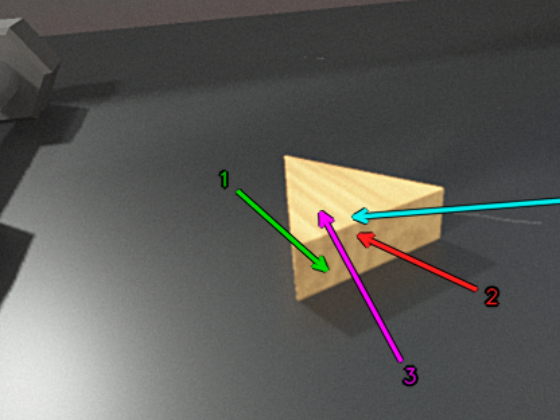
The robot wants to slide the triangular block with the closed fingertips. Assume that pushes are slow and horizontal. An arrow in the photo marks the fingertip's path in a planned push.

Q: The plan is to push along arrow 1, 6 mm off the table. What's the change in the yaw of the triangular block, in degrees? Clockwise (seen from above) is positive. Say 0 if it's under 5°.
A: -15
